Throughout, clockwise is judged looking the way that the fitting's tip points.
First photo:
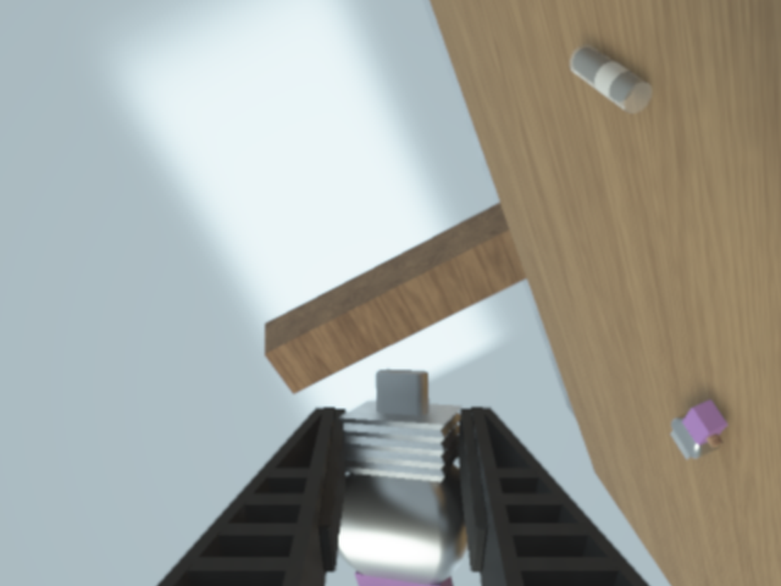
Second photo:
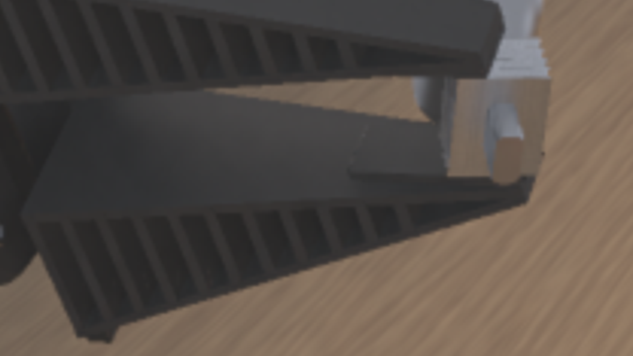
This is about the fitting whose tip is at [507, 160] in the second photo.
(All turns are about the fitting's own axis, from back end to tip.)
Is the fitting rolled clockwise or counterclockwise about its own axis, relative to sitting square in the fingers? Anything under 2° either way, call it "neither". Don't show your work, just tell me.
counterclockwise

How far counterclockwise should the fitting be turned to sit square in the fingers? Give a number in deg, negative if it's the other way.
-18

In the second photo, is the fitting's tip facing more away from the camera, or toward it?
toward
